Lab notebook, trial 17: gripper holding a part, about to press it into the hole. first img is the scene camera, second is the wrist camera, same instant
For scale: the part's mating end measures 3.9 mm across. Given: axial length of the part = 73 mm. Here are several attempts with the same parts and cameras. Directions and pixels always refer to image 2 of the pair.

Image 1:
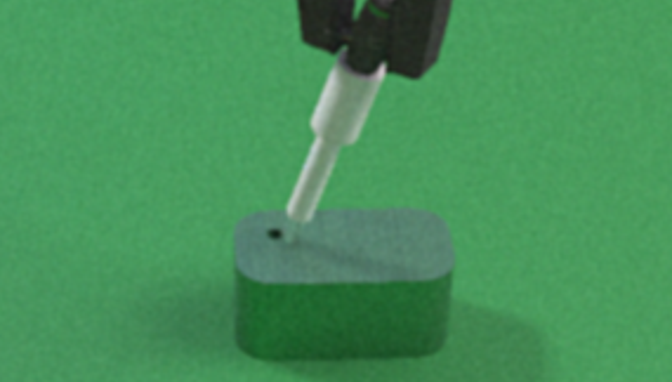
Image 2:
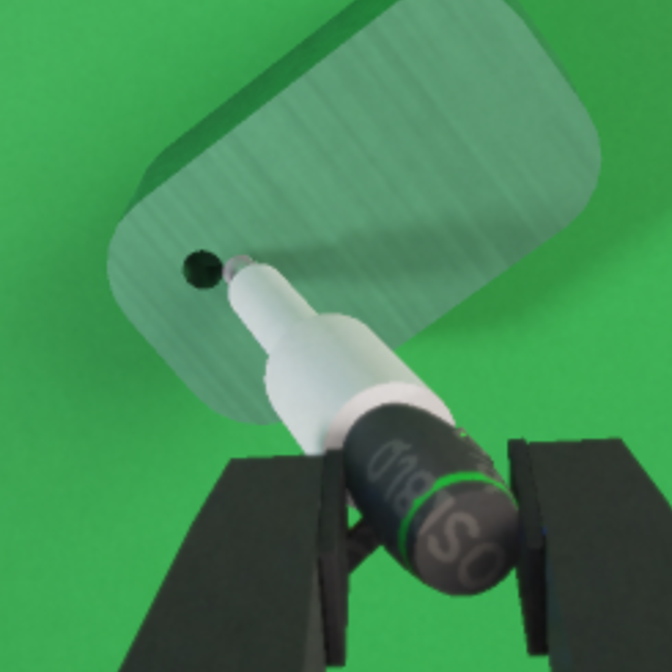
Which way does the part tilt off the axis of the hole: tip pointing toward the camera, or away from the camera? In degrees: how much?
Away, 8 degrees

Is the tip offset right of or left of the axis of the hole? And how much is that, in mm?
Right, 4 mm

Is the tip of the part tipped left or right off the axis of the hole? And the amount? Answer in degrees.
Left, 15 degrees

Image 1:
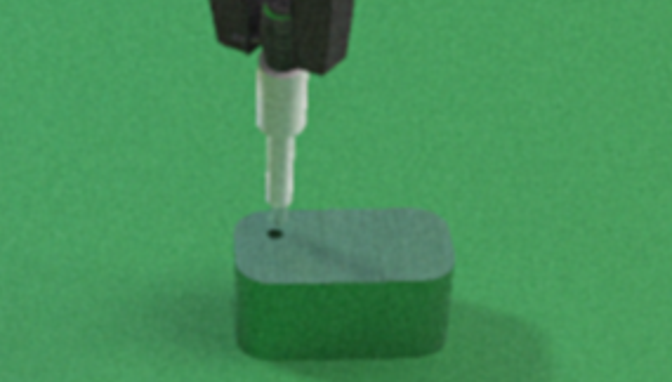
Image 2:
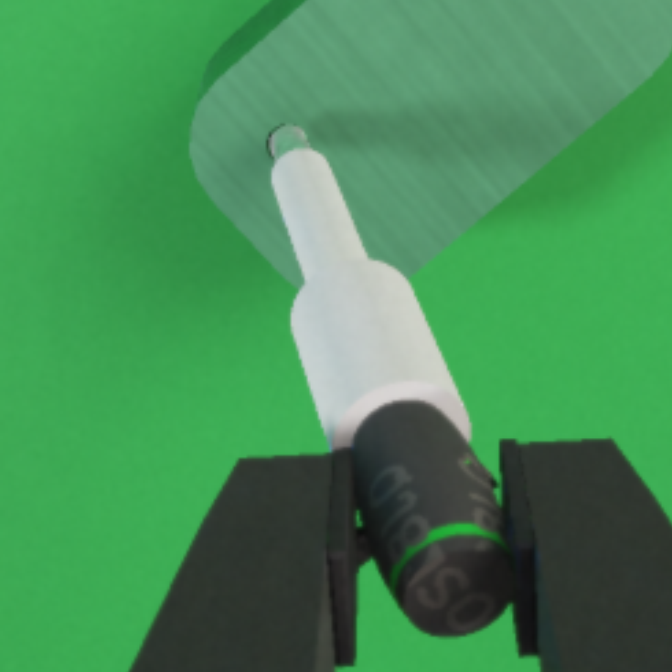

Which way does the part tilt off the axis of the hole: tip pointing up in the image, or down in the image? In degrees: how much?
Up, 12 degrees

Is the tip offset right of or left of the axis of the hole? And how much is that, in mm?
0 mm

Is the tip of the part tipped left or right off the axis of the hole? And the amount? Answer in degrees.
Left, 9 degrees

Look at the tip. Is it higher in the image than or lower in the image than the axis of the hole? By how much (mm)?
Higher, 1 mm

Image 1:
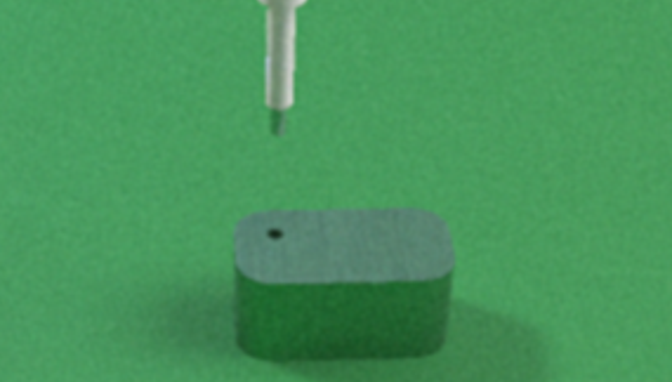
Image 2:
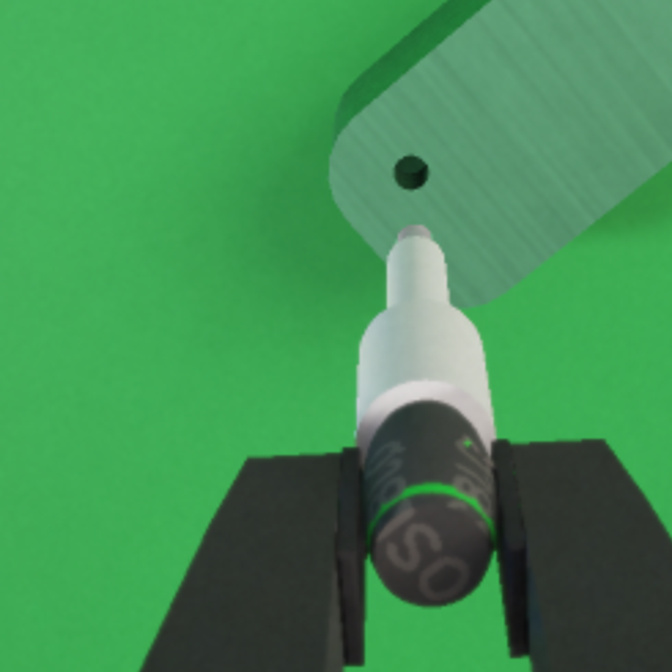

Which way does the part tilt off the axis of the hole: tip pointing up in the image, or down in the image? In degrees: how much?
0 degrees

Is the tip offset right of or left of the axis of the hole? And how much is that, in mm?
0 mm

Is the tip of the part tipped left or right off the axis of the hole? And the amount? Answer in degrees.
0 degrees

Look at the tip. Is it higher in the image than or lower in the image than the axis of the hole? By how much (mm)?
0 mm

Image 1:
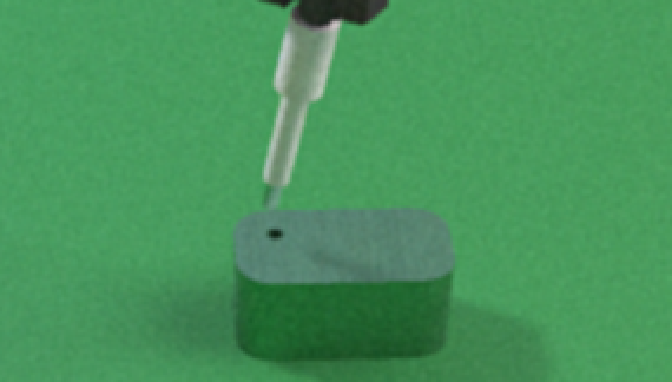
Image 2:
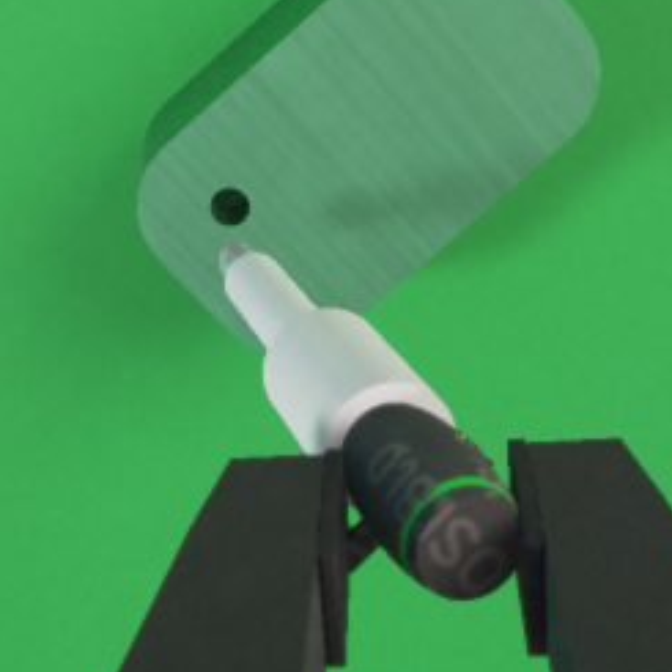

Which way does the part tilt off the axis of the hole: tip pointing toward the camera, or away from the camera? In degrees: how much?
0 degrees

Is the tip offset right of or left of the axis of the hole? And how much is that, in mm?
0 mm

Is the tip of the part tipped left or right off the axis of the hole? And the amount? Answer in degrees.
Left, 11 degrees

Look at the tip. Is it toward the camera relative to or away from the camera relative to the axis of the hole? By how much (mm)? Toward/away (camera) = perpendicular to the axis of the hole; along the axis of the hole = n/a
Away, 3 mm
